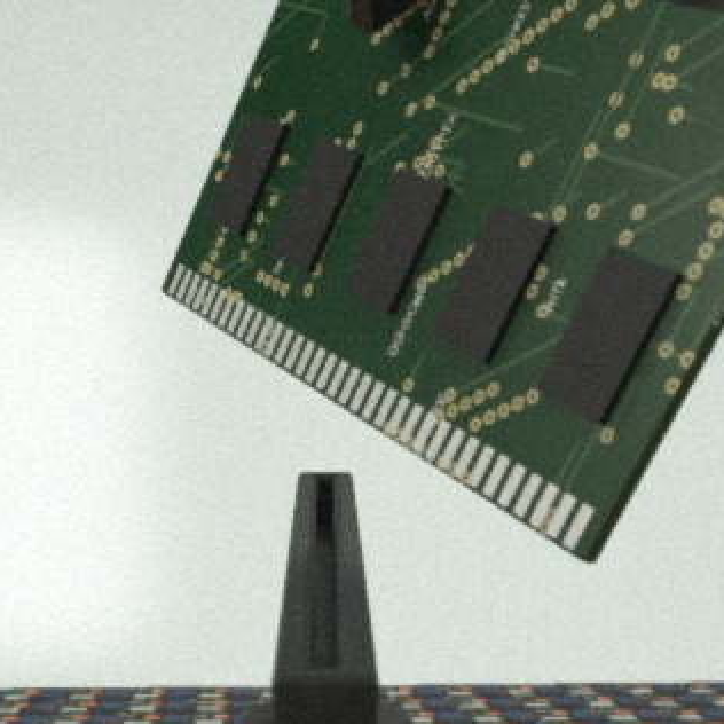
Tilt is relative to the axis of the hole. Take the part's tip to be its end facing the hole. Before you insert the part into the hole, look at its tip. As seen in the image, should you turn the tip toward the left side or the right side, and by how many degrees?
The right side, 25 degrees

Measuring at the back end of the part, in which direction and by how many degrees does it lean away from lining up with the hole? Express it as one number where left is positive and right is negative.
-25°

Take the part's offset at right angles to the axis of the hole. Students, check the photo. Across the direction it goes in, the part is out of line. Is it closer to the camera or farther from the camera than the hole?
Farther

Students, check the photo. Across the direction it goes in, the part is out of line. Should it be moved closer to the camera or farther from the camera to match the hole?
Closer

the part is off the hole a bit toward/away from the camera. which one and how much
away, 11.2 mm

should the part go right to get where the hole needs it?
no

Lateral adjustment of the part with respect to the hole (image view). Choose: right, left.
Left

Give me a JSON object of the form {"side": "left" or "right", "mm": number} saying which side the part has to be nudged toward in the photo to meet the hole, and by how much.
{"side": "left", "mm": 0.7}
